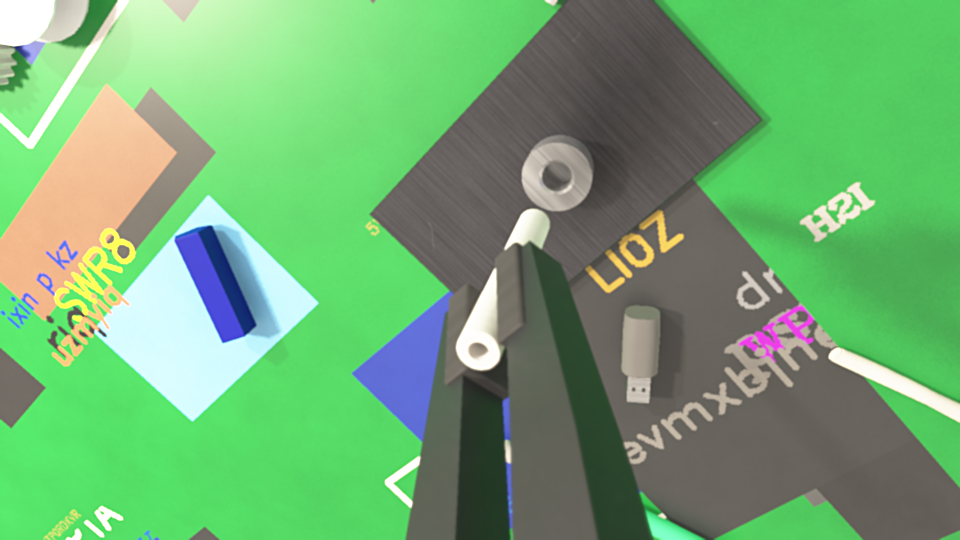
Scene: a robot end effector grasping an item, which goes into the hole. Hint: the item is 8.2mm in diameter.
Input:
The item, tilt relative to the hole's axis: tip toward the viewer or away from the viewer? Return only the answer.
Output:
toward

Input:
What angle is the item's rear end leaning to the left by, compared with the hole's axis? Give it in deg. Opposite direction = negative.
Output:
1.1

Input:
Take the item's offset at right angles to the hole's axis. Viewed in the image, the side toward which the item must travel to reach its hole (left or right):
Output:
Right

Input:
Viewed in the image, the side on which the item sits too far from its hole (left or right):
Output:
Left

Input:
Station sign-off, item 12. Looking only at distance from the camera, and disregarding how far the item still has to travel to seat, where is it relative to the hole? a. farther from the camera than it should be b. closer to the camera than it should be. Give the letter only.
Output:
a
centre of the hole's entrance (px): [556, 177]
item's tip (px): [534, 223]
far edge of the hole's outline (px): [551, 191]
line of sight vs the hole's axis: 15.6 deg
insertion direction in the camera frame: [0.20, -0.38, 0.90]
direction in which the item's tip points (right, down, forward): [0.23, -0.43, 0.87]
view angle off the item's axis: 23.5 deg
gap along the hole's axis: 43.5 mm
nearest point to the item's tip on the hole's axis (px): [541, 219]
